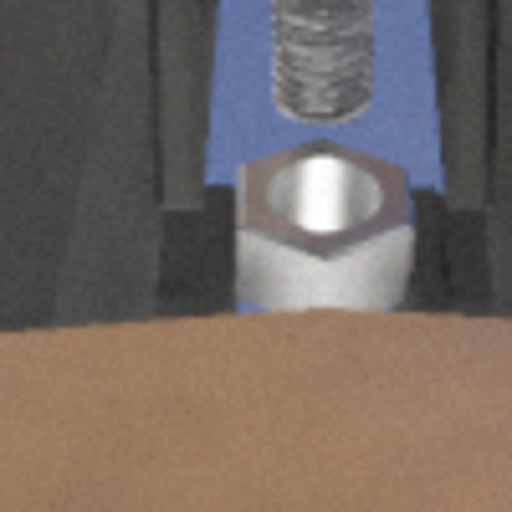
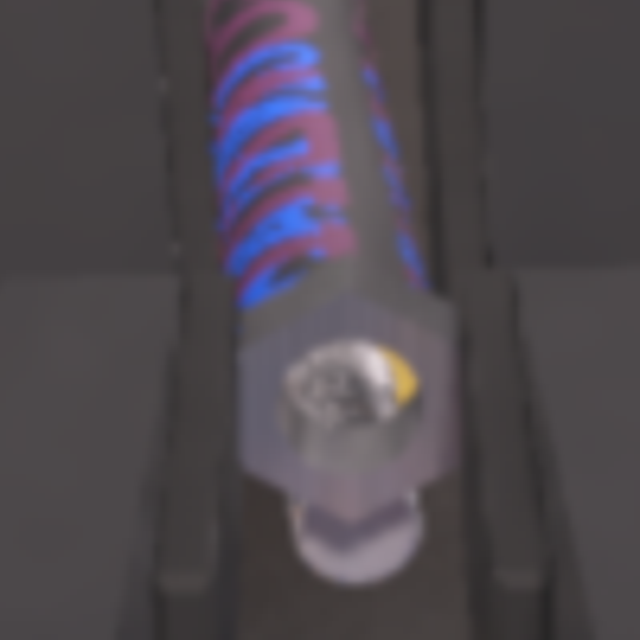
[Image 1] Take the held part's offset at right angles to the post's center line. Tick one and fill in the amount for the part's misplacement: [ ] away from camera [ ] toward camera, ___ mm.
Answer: Toward camera, 8.5 mm
